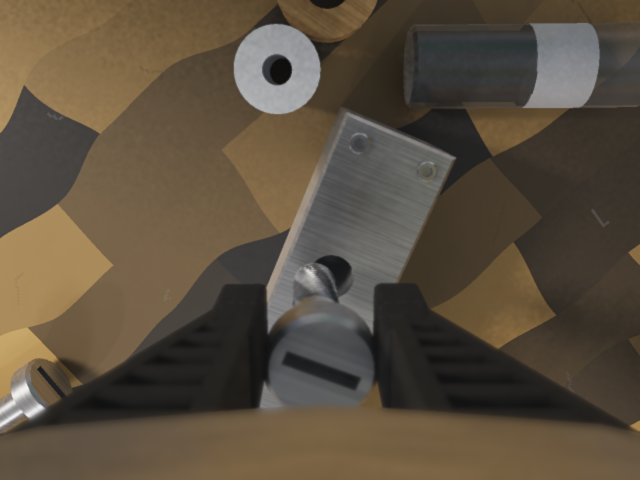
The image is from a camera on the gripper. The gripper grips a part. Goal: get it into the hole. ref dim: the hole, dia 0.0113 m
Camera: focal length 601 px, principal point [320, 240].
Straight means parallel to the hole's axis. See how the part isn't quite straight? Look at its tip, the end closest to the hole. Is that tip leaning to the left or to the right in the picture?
Left

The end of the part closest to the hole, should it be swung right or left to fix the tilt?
It should be swung right.

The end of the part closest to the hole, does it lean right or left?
It leans left.

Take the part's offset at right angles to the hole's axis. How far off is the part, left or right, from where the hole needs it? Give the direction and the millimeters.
4 mm left

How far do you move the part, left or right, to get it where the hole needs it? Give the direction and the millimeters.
4 mm right

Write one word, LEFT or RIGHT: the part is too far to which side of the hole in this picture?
LEFT

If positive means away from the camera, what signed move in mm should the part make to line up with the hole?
+2 mm
